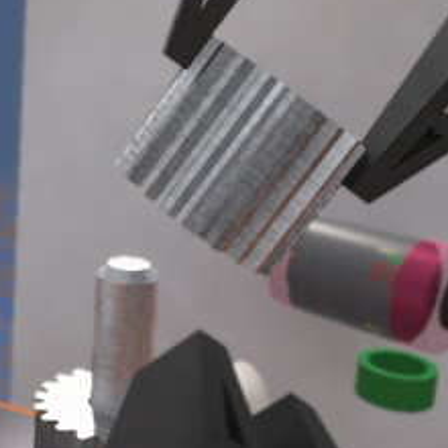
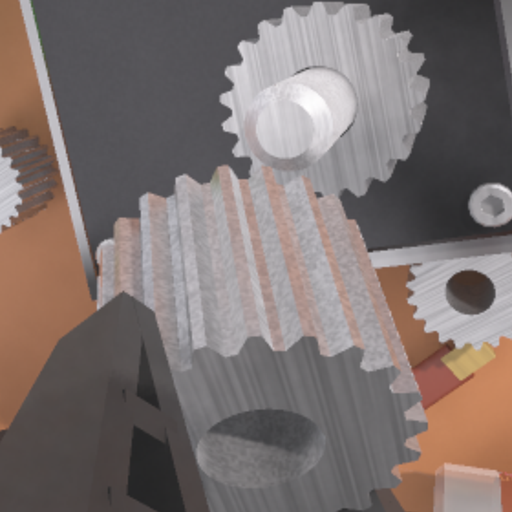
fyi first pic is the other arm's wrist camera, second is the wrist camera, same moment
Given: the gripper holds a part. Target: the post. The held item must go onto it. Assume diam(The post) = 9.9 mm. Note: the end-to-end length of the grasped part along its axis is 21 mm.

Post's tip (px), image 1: [129, 263]
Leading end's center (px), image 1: [192, 215]
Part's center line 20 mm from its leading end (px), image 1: [280, 99]
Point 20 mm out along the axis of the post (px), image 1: [137, 136]
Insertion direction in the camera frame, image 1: [-0.07, 0.98, 0.19]
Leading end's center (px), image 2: [230, 273]
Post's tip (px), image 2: [284, 129]
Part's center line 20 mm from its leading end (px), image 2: [258, 436]
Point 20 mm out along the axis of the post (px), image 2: [240, 162]
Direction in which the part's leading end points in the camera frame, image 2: [-0.03, -0.61, 0.79]
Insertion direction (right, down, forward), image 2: [0.34, -0.22, 0.91]
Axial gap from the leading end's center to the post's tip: 10.8 mm
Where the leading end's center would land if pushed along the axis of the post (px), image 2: [254, 245]
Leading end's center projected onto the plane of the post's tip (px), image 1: [187, 289]
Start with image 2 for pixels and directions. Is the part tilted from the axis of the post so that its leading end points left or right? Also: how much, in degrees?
Left, 20 degrees
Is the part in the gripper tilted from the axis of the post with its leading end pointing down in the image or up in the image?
Up
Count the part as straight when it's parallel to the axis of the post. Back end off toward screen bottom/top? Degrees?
Toward screen bottom, 24°
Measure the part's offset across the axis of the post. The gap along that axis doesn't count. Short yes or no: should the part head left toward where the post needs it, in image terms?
No
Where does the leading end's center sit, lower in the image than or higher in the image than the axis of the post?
Lower
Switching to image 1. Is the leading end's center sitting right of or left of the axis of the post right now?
Right
